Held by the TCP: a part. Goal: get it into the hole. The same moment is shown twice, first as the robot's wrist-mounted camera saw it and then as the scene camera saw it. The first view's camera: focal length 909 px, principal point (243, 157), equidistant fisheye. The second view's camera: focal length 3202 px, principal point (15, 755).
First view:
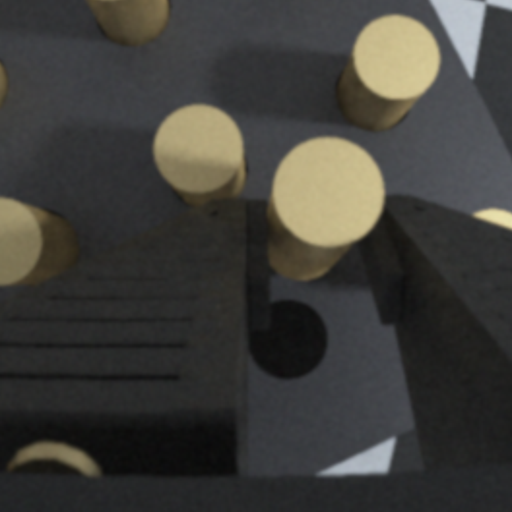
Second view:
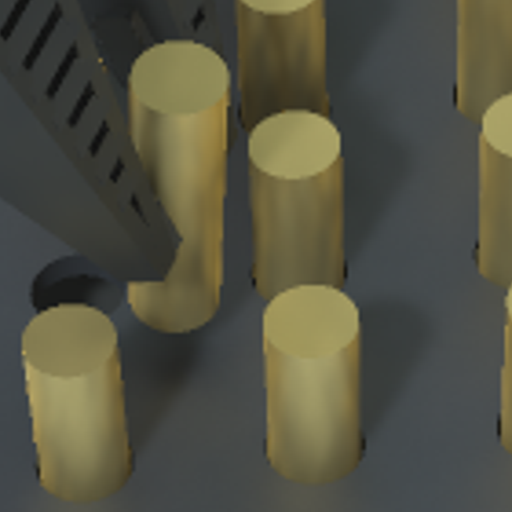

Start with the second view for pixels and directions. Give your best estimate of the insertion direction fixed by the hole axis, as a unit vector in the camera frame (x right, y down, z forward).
[0.10, 0.55, 0.83]
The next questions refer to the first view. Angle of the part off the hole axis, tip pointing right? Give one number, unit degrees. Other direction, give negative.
-1
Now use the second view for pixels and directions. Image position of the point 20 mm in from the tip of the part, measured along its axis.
(177, 193)
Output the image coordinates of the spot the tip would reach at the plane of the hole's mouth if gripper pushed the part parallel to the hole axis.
(177, 328)
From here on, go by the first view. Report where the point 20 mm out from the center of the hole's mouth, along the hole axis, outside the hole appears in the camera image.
(293, 349)
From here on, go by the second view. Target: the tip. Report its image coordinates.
(174, 296)
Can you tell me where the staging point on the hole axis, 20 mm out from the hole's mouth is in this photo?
(64, 183)
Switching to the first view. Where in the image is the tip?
(301, 241)
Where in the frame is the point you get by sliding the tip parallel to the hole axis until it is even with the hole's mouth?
(299, 243)
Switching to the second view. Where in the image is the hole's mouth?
(77, 290)
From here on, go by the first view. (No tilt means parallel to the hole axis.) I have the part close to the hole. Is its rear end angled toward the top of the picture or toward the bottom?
Top
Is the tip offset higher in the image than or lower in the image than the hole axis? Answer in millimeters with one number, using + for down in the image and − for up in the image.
-14.8
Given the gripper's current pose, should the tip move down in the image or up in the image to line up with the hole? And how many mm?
14.8 mm down
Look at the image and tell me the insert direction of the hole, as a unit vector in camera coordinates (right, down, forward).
[0.01, 0.14, 0.99]
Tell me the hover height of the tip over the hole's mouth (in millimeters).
6.2
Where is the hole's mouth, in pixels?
(287, 339)
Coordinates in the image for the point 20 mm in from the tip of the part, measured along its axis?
(312, 221)
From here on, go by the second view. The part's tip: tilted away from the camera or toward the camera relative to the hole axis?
Away
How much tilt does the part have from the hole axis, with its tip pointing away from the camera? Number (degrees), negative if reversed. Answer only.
3
